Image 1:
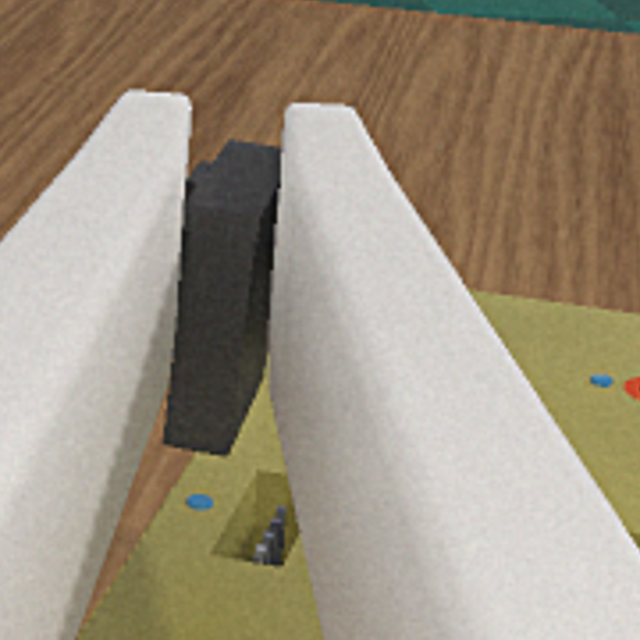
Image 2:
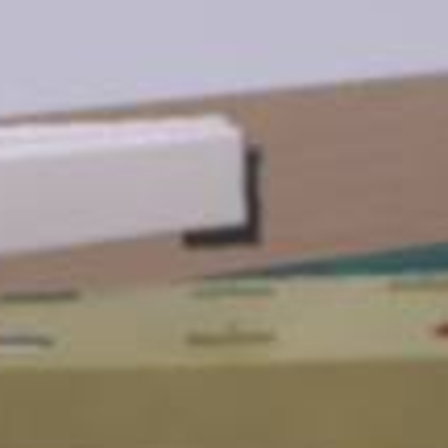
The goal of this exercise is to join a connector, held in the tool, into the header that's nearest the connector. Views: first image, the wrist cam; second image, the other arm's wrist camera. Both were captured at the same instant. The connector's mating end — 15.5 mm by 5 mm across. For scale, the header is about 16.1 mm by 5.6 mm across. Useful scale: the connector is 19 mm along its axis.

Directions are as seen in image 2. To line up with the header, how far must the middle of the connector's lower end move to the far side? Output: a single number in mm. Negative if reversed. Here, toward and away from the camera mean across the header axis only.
-4.5

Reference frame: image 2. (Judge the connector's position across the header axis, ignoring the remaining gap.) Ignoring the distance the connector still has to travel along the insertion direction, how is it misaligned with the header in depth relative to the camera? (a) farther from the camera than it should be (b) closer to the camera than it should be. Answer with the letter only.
a

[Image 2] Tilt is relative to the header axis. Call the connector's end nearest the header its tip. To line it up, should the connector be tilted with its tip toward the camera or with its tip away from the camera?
Tilt it 3° with its tip toward the camera.

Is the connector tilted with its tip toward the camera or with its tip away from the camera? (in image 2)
It's tilted 3° with its tip away from the camera.

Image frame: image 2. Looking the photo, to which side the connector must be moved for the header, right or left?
Right

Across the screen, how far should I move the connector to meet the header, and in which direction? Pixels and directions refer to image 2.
1.8 mm to the right

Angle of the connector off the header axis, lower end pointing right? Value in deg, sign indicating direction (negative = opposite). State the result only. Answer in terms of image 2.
0

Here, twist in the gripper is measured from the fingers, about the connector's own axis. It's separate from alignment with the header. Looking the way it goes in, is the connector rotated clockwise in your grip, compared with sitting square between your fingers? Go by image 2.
Yes

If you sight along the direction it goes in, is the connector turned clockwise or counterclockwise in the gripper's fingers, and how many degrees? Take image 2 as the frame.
Clockwise, 9 degrees

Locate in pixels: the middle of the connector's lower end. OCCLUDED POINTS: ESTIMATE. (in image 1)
[215, 412]

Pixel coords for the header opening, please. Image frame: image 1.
[269, 516]

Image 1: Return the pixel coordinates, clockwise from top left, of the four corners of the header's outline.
[257, 469], [324, 481], [282, 567], [209, 554]

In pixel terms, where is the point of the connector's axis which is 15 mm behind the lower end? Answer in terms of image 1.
[237, 228]

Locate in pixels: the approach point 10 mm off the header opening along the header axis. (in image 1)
[278, 396]

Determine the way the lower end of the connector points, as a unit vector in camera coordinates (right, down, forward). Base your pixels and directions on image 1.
[-0.11, 0.97, 0.23]

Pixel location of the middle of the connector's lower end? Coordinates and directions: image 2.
[222, 244]

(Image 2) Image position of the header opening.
[233, 292]

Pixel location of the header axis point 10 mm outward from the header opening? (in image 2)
[231, 243]

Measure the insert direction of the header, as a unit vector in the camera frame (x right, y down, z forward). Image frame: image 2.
[0.08, 0.98, 0.20]

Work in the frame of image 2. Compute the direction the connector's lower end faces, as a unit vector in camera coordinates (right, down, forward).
[0.10, 0.96, 0.25]

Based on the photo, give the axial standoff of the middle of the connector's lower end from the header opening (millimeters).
8.7 mm

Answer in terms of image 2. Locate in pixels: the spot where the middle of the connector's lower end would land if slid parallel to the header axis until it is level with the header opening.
[224, 285]

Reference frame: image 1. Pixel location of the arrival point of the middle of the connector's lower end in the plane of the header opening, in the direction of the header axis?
[207, 517]

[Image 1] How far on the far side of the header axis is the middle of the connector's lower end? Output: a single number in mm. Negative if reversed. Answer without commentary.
-1.0
